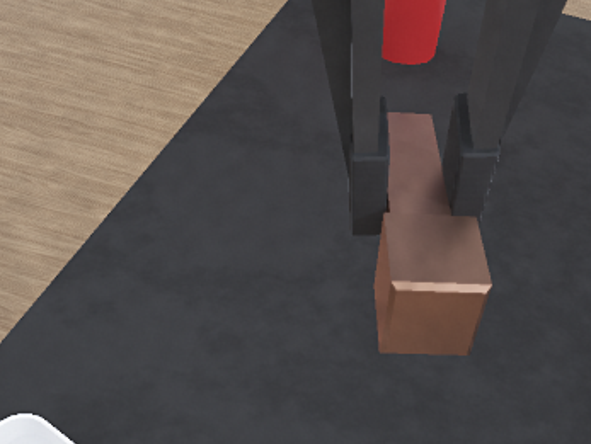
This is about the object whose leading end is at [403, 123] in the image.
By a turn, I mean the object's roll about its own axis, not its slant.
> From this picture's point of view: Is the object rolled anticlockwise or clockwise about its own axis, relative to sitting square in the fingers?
Clockwise

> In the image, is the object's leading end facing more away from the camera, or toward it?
Away

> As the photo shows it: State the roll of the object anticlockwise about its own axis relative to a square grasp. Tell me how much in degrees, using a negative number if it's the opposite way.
-5

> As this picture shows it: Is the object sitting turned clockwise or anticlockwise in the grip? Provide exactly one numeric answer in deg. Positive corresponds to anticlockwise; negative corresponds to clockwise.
-5
